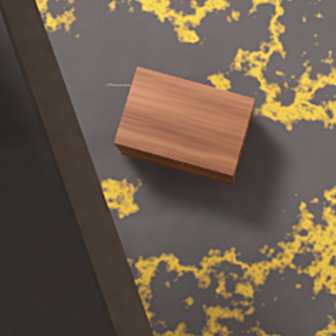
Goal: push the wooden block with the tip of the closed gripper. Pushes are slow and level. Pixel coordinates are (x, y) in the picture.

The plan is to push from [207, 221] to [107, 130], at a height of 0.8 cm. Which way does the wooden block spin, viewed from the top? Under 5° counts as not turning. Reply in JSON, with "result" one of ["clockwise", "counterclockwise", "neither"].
{"result": "clockwise"}
